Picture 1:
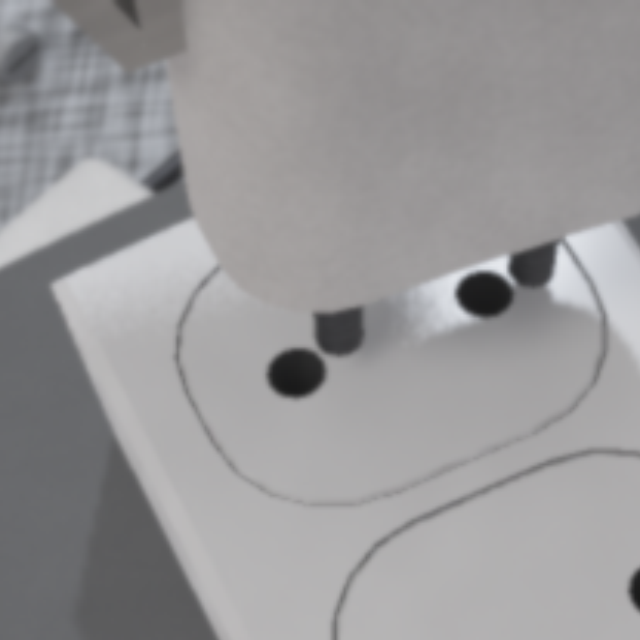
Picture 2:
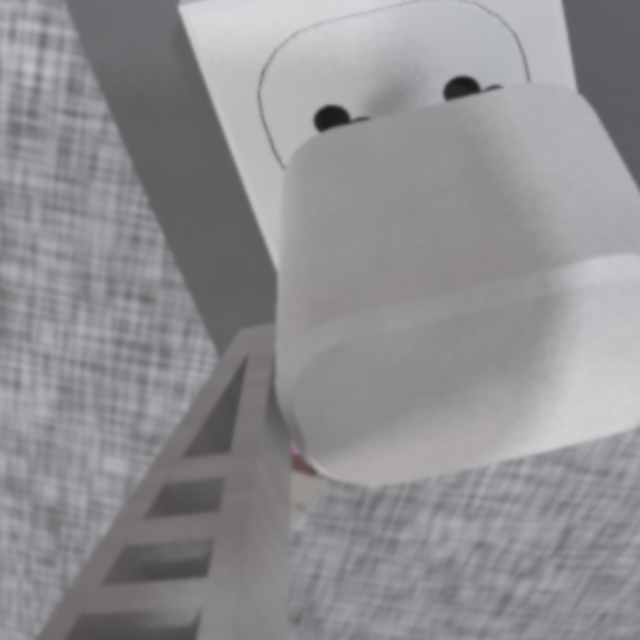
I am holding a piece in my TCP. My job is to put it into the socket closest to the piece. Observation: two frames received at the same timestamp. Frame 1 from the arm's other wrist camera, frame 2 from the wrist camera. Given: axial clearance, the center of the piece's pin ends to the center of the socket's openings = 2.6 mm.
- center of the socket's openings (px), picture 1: [391, 331]
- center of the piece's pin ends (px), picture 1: [436, 305]
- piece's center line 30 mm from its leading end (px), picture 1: [446, 80]
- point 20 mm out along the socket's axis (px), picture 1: [383, 211]
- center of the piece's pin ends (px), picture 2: [428, 113]
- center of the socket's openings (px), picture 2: [396, 106]
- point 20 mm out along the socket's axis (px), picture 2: [402, 186]
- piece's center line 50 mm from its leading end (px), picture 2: [482, 333]
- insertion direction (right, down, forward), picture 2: [0.00, -0.50, 0.87]
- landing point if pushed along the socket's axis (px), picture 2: [427, 103]
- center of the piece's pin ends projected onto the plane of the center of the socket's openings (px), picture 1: [436, 319]

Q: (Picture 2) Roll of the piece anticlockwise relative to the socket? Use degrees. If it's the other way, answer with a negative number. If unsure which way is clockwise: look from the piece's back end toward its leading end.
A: -1

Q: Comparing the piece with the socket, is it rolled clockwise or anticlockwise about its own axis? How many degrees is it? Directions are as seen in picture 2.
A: clockwise, 1 degree

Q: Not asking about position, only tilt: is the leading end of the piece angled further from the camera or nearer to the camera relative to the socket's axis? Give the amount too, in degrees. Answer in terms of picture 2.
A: further, 4 degrees

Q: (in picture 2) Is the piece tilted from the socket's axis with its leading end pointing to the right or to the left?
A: left

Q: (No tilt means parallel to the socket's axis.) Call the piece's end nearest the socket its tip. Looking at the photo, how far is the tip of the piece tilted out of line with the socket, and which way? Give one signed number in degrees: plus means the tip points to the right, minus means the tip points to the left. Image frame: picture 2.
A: -3°

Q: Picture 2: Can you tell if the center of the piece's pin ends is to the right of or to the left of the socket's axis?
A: right

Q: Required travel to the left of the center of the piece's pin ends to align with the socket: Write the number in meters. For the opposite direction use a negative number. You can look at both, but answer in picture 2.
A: 0.0043

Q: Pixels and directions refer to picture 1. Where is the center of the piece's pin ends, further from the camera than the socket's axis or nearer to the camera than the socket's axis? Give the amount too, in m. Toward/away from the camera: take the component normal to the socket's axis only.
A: further, 0.0012 m
